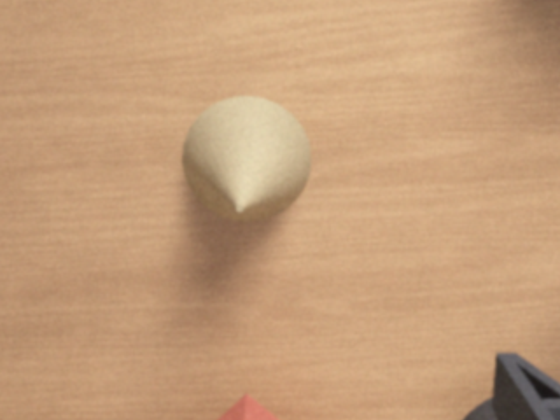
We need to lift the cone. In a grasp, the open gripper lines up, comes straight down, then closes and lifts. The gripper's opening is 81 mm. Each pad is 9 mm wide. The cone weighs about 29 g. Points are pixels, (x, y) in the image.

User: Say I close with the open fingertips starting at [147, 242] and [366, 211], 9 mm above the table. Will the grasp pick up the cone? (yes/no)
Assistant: no
